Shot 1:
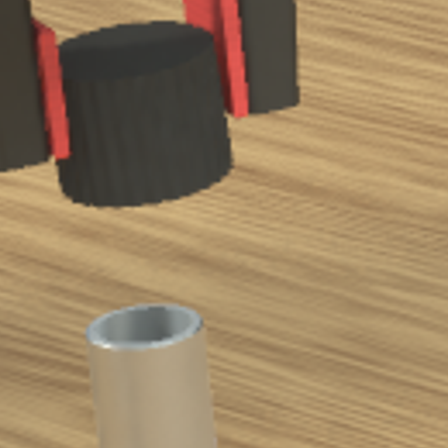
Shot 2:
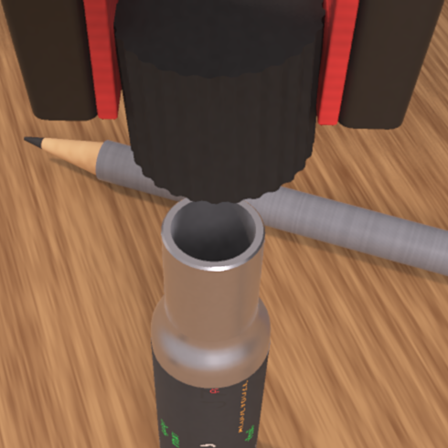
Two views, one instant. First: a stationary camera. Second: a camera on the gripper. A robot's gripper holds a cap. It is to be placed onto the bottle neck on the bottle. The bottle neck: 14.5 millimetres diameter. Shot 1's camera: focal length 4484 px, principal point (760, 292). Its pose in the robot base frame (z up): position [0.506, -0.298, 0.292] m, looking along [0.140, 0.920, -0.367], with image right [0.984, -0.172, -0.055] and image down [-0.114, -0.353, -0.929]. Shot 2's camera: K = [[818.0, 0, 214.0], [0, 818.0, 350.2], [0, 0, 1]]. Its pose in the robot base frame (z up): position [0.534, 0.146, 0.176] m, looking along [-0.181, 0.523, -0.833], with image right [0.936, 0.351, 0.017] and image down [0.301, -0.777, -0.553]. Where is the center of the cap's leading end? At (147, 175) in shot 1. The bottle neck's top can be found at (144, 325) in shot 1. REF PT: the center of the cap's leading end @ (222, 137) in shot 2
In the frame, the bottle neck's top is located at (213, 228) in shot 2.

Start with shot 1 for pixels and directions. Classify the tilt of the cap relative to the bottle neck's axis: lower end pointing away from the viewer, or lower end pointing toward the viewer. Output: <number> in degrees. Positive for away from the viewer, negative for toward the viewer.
0.4
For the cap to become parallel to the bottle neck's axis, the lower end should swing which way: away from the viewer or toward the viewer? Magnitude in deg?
0.4° toward
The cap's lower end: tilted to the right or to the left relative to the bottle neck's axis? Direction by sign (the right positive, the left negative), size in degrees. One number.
3.0
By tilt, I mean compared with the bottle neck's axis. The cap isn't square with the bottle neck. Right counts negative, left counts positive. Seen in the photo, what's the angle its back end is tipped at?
3.0°
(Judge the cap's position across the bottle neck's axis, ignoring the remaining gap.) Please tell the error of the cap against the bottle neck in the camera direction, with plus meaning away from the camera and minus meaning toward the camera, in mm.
-4.4 mm
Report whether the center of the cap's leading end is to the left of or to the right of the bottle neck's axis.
Right
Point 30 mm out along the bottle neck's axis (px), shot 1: (117, 93)
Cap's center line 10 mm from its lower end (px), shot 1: (134, 97)
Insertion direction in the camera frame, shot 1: [0.06, 0.93, 0.37]
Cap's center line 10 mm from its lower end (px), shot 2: (219, 62)
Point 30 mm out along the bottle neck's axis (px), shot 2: (217, 40)
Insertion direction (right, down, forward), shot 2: [-0.02, 0.55, 0.83]
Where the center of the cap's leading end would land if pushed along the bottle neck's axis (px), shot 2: (218, 256)
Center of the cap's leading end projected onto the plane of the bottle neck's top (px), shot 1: (165, 335)
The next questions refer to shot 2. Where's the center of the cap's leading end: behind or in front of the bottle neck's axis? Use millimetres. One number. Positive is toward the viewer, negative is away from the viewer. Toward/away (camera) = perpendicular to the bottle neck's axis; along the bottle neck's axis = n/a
4.9
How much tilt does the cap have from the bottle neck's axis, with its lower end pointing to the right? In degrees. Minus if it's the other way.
2.9
